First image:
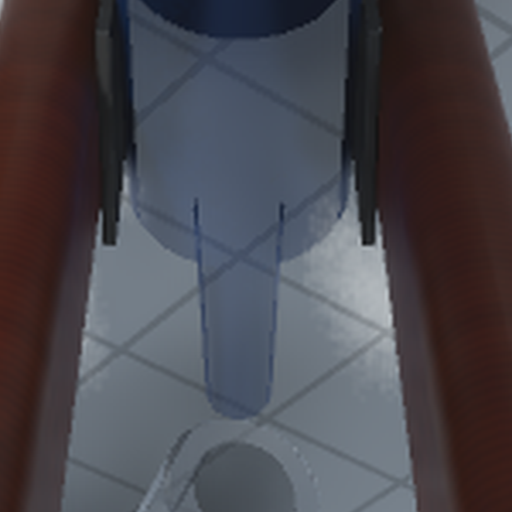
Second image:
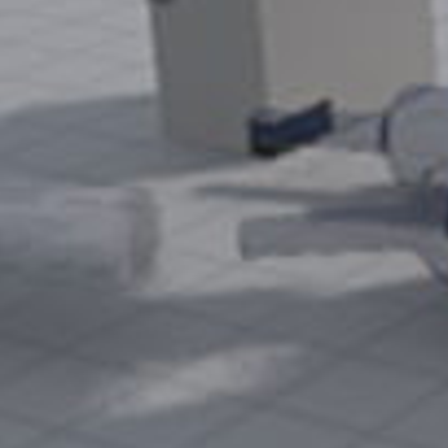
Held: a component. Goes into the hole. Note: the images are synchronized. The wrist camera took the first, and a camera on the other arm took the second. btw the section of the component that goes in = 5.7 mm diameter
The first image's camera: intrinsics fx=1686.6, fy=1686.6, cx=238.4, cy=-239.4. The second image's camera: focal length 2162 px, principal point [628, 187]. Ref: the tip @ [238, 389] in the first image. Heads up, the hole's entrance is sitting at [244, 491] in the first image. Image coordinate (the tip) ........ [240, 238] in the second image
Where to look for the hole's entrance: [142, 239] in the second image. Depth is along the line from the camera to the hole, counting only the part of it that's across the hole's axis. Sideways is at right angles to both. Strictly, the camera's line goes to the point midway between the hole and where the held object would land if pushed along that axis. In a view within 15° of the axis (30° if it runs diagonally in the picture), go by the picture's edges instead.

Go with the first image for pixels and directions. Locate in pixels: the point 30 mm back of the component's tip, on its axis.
[238, 92]
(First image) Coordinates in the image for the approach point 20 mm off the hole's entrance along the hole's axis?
[340, 332]
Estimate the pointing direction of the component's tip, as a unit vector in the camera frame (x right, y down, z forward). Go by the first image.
[0.00, 0.81, 0.59]
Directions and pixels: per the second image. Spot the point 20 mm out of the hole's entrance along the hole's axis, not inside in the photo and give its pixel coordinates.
[308, 246]
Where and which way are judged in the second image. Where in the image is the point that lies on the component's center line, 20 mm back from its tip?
[414, 225]
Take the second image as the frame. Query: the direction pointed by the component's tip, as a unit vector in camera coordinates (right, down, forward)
[-0.99, 0.08, -0.10]
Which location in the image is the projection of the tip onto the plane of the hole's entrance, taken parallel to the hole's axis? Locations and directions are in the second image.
[156, 235]
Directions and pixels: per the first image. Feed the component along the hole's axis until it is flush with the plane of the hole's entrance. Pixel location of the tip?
[194, 469]
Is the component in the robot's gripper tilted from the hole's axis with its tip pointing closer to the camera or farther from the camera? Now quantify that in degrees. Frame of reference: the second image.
closer, 17°
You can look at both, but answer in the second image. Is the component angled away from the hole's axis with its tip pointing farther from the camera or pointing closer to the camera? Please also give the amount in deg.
closer, 17°
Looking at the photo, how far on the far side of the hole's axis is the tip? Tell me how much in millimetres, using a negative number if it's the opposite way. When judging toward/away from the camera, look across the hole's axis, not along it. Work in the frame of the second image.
4.0
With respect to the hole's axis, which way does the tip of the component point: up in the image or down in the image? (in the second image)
down
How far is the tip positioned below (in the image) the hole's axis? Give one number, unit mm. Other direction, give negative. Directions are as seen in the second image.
-0.5
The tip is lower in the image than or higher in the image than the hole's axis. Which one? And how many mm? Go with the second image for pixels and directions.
higher, 0.5 mm
